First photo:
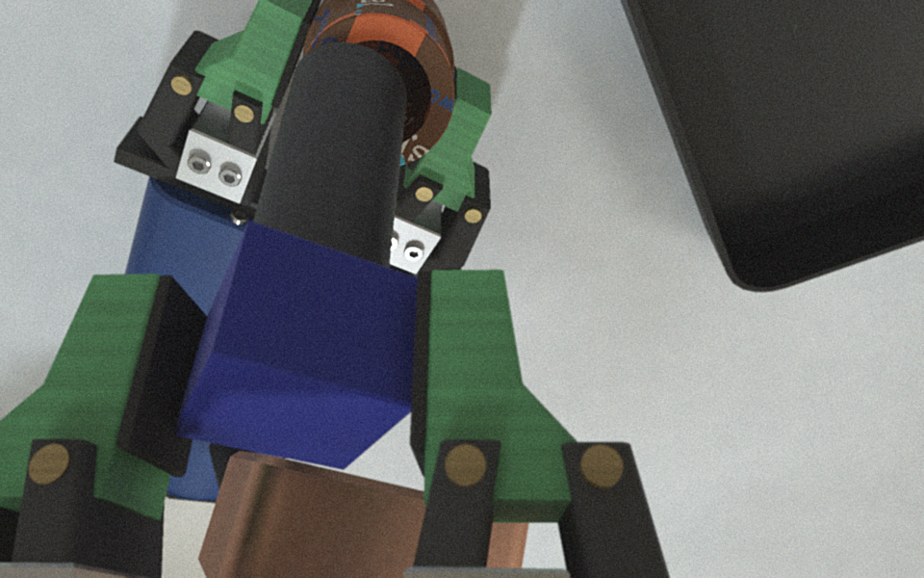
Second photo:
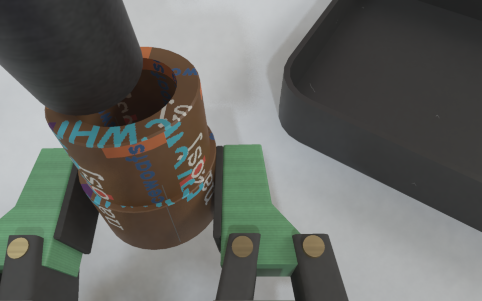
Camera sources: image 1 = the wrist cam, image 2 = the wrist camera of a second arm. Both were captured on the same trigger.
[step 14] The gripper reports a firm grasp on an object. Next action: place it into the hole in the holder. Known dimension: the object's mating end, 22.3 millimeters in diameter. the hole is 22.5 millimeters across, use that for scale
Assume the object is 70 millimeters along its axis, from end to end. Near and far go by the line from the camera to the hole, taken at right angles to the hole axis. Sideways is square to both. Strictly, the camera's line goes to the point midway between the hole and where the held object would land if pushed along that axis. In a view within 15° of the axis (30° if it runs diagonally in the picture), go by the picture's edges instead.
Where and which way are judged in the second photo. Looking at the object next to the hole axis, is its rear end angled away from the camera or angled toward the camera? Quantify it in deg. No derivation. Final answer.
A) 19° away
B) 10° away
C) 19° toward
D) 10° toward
C

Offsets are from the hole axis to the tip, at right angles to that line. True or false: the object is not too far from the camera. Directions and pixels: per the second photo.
False

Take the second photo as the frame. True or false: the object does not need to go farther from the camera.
True

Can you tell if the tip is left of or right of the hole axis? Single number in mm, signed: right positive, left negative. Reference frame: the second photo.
-5.0

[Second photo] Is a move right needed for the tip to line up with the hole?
Yes

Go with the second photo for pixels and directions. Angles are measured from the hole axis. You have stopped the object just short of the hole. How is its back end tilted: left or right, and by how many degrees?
Left, 5°

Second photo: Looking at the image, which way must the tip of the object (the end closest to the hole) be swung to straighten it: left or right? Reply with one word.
left
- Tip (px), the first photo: [350, 93]
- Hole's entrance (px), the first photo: [377, 96]
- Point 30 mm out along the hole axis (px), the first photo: [373, 153]
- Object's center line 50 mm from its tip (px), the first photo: [311, 300]
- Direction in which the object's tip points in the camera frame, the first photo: [0.02, -0.81, 0.59]
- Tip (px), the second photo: [86, 65]
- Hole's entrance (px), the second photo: [123, 88]
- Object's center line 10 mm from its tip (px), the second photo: [63, 30]
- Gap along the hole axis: 6.1 mm
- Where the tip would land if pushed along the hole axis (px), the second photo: [97, 89]
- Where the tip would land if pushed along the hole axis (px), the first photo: [351, 83]
